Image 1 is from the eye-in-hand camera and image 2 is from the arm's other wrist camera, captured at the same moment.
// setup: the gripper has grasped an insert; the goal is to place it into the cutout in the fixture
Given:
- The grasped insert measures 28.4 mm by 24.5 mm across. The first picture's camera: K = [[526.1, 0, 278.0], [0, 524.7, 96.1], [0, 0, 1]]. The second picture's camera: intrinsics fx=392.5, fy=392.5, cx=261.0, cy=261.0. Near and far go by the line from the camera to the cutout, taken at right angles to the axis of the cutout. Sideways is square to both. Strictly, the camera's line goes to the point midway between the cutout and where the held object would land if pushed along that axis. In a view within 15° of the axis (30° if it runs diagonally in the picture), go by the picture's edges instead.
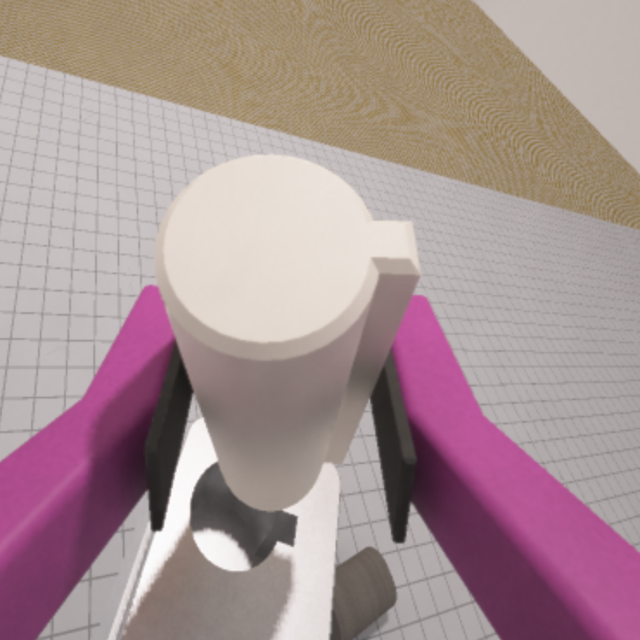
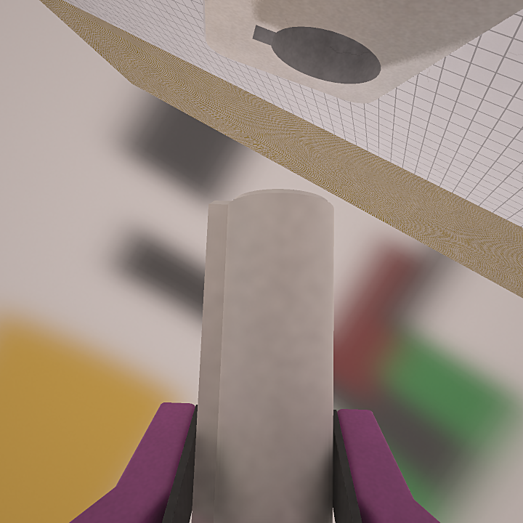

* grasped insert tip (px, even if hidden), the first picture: [271, 445]
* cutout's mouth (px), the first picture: [236, 509]
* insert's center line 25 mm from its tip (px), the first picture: [270, 414]
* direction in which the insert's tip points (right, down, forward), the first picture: [-0.01, 0.71, 0.70]
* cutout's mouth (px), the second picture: [324, 58]
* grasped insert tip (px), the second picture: [280, 204]
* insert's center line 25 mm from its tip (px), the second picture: [277, 313]
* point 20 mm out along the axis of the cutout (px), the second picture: [298, 147]
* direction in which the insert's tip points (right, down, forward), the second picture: [0.03, -0.99, 0.15]
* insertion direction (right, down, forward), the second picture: [0.28, -0.95, -0.11]
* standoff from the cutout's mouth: 33.7 mm
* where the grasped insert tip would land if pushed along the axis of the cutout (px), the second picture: [323, 58]
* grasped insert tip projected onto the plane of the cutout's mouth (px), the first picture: [237, 509]
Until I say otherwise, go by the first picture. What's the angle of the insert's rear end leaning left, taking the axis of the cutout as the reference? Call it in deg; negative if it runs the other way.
6
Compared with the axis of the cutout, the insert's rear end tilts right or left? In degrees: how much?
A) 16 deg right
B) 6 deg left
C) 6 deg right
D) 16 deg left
B
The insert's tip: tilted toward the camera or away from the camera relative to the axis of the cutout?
away
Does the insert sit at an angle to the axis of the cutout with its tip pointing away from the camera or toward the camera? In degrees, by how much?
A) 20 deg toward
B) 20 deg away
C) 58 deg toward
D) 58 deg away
B
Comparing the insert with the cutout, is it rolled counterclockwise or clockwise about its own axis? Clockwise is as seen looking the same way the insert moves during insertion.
counterclockwise
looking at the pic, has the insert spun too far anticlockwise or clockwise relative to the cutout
anticlockwise
